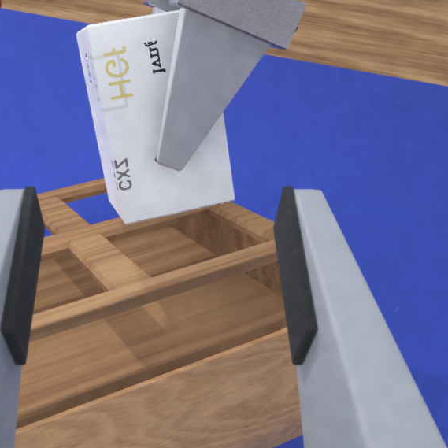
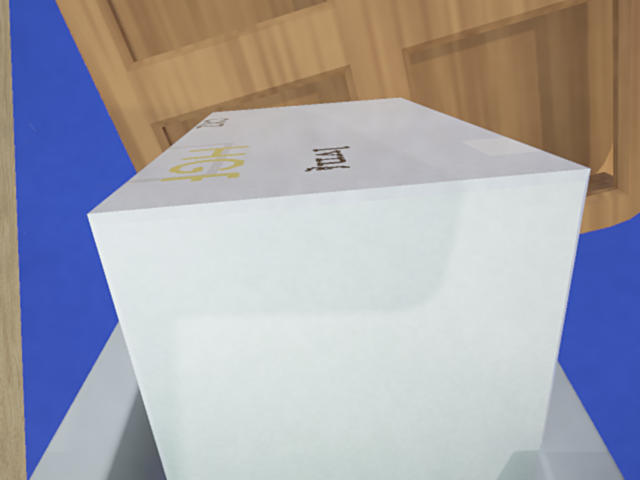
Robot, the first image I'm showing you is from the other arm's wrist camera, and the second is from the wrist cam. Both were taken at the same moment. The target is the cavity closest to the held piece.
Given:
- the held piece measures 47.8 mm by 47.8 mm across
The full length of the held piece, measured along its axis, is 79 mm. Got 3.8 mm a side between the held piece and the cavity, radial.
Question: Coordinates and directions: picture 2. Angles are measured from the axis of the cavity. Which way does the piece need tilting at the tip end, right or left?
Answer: Right

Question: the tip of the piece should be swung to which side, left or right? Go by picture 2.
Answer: right

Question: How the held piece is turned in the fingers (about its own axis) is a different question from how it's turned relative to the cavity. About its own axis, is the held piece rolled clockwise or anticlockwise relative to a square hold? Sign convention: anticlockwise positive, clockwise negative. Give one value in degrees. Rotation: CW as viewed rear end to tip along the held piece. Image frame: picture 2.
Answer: 3.8

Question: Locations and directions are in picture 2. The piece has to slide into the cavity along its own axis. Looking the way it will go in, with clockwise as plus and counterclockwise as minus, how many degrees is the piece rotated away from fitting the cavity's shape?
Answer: +11.8°

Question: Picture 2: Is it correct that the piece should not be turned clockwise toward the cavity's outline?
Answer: Yes

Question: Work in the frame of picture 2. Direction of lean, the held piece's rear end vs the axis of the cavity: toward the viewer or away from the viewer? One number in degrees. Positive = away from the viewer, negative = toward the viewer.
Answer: -3.0

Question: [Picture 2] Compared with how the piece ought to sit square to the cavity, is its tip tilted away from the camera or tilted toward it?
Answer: Away from the camera

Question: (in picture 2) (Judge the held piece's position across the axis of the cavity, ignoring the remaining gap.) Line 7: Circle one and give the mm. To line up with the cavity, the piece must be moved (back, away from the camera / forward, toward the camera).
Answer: Back, away from the camera, 6.1 mm

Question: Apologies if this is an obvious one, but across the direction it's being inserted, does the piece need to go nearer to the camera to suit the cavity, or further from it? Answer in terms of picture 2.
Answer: further

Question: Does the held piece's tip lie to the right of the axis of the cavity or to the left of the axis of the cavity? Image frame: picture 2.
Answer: Right

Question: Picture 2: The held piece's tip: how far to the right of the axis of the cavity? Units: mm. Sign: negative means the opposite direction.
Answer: 10.0
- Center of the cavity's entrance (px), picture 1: (184, 235)
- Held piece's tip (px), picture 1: (167, 201)
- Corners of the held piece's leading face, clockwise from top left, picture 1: (111, 202), (201, 182), (232, 201), (127, 224)
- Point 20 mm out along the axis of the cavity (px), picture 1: (179, 193)
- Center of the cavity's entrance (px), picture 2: (280, 192)
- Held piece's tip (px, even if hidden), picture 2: (314, 194)
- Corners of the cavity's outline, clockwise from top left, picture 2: (159, 128), (344, 73), (387, 248), (228, 287)
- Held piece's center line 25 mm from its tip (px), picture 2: (321, 226)
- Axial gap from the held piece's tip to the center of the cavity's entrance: 13.2 mm
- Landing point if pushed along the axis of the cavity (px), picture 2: (315, 180)
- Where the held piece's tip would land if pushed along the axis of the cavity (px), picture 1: (171, 228)

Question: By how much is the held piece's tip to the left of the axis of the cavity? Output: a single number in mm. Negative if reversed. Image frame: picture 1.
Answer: 5.4
